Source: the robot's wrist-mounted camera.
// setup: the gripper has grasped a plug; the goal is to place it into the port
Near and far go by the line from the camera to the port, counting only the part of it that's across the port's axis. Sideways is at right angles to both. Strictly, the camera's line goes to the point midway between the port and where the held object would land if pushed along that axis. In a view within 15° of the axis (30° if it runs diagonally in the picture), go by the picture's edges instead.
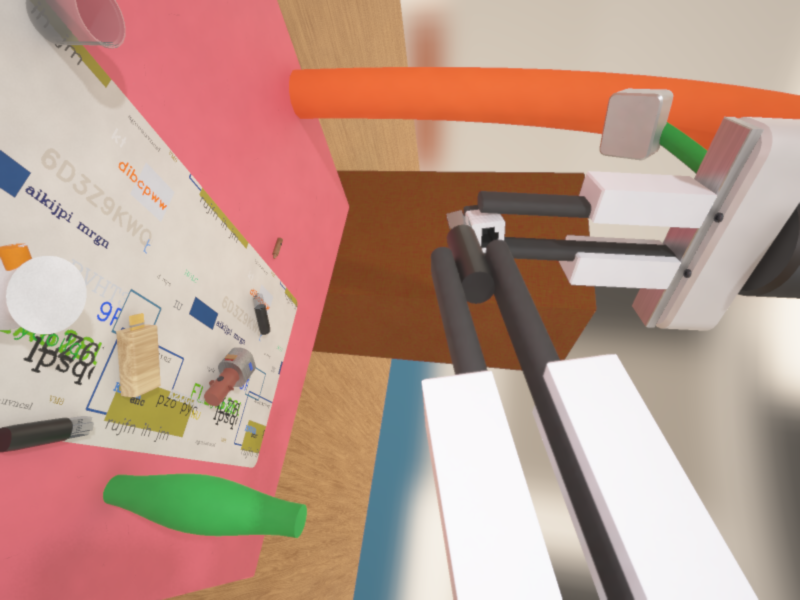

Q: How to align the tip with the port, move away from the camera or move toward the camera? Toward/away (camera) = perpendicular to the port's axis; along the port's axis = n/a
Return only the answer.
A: away
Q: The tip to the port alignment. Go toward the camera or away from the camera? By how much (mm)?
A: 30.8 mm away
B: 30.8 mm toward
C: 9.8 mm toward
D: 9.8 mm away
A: A
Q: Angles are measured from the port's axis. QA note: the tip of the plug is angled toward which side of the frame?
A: Right
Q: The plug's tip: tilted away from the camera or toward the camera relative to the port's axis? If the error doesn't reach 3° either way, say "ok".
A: ok
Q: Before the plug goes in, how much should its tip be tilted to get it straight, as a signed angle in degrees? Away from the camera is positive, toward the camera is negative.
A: -2°
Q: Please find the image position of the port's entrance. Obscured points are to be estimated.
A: (487, 237)
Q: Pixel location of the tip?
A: (456, 223)
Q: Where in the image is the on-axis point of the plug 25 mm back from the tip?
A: (465, 251)
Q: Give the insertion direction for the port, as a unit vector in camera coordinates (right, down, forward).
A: [-0.08, -0.60, 0.80]
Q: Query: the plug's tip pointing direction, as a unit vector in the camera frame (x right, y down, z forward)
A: [-0.04, -0.59, 0.81]
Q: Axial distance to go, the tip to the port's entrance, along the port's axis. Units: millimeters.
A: 26.6 mm
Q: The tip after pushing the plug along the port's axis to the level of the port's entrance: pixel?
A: (446, 199)
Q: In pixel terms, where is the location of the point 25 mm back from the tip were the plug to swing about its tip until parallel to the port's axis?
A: (467, 252)
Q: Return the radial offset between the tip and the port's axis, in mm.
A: 32.6 mm
